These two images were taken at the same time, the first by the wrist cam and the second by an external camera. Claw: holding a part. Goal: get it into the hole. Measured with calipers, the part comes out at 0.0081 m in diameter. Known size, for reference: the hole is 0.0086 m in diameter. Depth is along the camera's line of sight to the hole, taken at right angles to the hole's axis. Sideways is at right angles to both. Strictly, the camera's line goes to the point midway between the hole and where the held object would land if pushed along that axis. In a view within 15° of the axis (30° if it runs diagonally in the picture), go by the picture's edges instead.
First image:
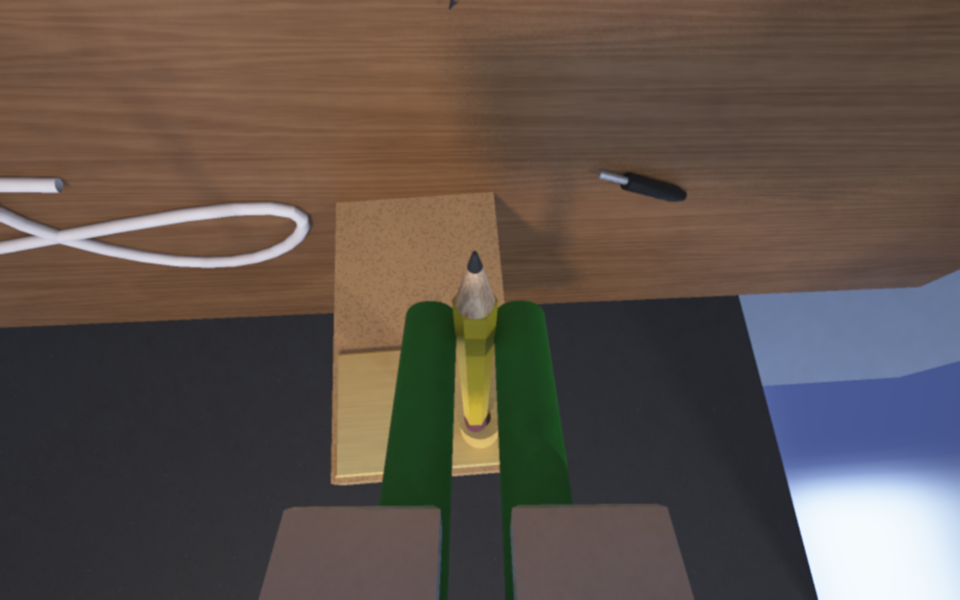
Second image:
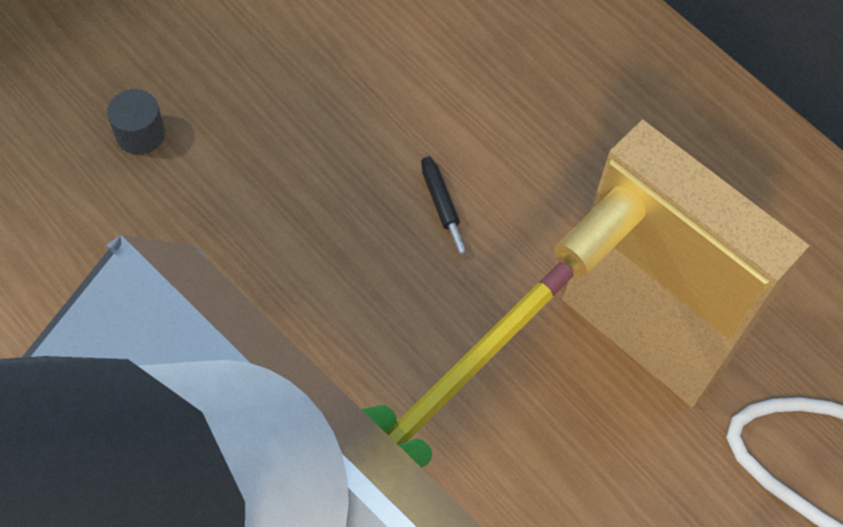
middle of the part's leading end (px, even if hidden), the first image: [475, 421]
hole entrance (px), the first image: [479, 416]
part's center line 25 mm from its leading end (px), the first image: [475, 408]
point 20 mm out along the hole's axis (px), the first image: [479, 408]
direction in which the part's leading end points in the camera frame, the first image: [-0.01, 0.39, 0.92]
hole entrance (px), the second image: [570, 260]
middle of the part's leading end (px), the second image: [567, 268]
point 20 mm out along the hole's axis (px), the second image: [538, 293]
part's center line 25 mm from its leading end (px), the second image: [525, 309]
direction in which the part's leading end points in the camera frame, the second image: [0.69, -0.65, 0.30]
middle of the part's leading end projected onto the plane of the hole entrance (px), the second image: [574, 261]
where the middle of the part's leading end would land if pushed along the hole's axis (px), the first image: [475, 423]

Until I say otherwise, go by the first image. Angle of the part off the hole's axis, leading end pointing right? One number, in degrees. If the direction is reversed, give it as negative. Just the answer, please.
-1

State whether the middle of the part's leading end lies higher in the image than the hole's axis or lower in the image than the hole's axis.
lower

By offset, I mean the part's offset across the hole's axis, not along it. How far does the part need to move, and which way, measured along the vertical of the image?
2.6 mm toward the top

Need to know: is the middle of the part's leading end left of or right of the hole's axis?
left

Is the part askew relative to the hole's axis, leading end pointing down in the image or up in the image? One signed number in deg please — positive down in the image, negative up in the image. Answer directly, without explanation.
3

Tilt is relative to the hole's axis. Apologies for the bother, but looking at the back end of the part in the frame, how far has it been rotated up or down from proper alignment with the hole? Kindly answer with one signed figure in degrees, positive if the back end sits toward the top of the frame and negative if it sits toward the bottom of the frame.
+3°
